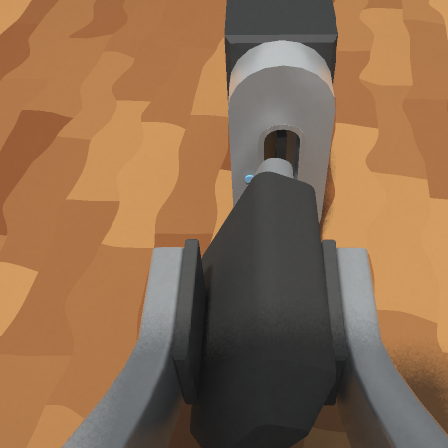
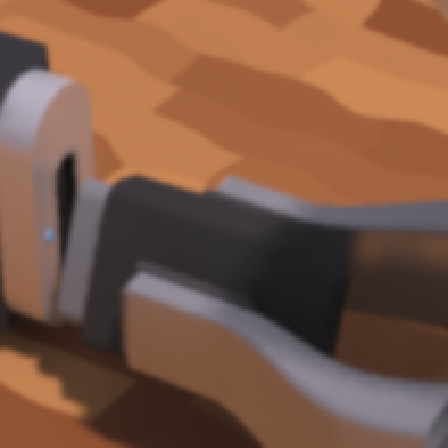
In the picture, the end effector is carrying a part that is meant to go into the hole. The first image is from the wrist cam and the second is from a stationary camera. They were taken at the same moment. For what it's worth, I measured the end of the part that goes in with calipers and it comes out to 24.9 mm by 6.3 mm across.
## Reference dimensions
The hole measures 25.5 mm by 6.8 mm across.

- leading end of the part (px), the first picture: (254, 200)
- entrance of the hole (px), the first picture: (280, 178)
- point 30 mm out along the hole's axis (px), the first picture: (286, 306)
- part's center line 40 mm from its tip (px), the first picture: (256, 395)
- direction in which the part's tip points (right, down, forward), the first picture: [-0.01, -0.74, 0.67]
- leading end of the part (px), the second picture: (75, 248)
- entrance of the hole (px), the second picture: (68, 216)
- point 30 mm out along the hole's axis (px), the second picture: (221, 268)
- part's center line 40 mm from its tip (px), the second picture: (287, 318)
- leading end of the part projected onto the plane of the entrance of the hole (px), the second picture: (52, 240)
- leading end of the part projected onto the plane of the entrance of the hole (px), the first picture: (254, 184)
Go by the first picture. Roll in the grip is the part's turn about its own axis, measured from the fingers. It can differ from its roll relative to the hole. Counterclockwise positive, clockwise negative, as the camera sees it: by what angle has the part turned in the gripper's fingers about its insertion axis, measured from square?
-25°
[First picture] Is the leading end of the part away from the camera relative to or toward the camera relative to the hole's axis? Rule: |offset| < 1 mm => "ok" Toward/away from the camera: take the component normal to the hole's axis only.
away
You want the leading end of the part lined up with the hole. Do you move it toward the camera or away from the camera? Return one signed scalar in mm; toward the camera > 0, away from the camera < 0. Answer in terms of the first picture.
1
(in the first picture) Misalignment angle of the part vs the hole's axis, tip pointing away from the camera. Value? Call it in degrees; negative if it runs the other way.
1
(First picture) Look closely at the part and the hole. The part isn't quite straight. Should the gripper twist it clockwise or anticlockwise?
anticlockwise
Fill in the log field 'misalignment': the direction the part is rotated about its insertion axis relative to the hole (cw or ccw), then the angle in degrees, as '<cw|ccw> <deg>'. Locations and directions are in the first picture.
cw 25
